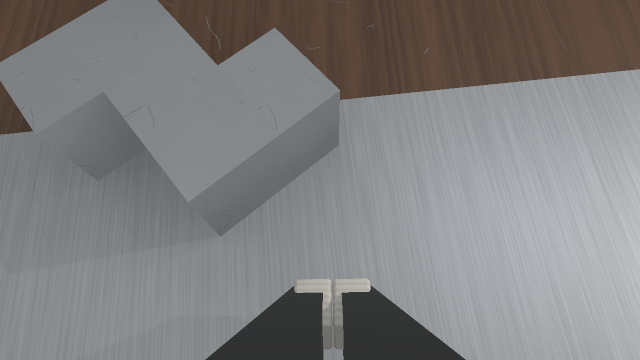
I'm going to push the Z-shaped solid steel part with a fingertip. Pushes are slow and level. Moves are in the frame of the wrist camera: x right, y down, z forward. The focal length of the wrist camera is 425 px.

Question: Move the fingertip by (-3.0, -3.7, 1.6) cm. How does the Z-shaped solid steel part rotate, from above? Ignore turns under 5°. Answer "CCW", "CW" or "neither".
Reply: neither

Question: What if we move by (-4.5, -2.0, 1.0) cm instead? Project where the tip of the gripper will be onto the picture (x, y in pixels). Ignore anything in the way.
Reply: (174, 211)

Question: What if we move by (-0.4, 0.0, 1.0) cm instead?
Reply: (315, 281)

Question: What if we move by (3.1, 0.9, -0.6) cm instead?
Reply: (457, 331)
